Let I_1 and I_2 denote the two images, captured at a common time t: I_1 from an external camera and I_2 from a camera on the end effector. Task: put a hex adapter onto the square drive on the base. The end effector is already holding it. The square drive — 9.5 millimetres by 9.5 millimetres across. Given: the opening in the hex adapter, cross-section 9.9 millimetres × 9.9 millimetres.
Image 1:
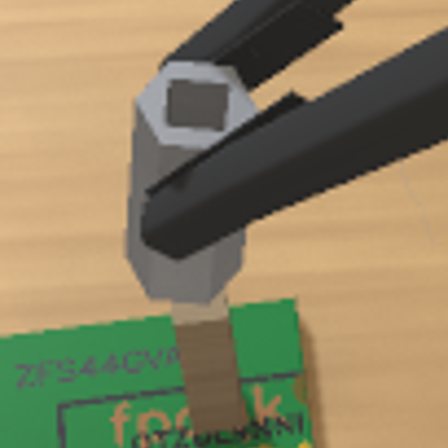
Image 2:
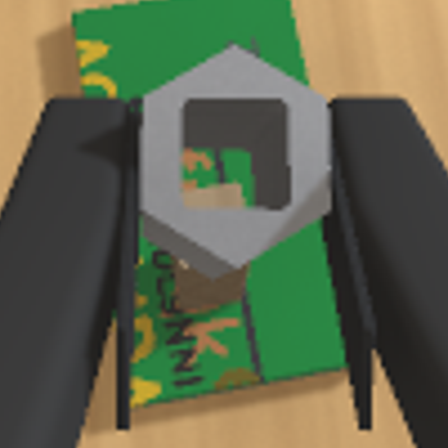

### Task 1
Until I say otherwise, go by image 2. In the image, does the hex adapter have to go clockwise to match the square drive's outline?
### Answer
No.
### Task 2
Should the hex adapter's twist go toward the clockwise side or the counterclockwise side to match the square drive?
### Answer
counterclockwise
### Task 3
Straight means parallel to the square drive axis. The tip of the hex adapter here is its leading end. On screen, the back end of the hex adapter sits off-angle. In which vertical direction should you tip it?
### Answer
Up
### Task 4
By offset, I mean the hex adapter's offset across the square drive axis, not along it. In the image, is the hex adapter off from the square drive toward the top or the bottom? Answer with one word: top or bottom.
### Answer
top
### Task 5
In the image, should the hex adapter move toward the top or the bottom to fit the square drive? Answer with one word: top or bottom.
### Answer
bottom
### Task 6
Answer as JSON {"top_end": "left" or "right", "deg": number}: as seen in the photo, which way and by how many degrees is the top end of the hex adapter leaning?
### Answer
{"top_end": "right", "deg": 2}
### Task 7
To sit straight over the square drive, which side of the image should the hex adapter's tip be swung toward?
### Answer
Right
